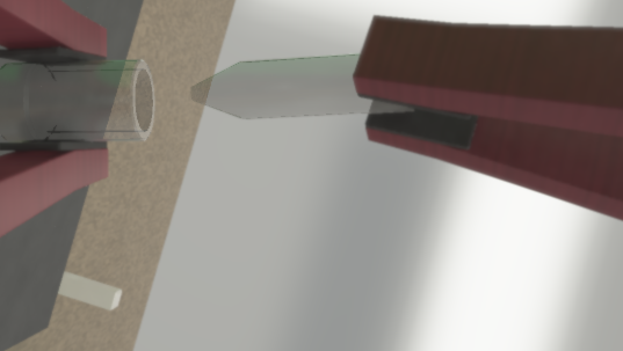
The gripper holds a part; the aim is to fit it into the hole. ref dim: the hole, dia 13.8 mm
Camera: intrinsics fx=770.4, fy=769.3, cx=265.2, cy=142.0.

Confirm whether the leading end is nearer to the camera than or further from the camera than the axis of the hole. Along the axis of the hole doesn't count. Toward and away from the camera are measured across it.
Further

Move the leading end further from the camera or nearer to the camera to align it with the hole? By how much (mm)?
Nearer, 2.4 mm
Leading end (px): [192, 93]
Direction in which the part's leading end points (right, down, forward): [-0.97, 0.04, 0.22]

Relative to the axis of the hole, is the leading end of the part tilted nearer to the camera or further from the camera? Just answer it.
Further

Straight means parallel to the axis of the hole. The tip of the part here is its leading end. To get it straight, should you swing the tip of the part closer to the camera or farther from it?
closer
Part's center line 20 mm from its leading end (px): [281, 88]

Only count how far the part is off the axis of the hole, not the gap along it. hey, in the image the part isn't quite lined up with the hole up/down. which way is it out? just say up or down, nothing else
up

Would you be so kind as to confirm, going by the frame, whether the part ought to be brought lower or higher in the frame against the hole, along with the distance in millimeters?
Lower, 1.3 mm
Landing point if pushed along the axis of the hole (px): [147, 94]
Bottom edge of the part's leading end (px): [193, 100]
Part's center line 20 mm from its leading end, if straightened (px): [283, 91]
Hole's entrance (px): [144, 100]

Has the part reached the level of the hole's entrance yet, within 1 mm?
No
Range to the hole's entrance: 17.1 cm
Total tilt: 6°
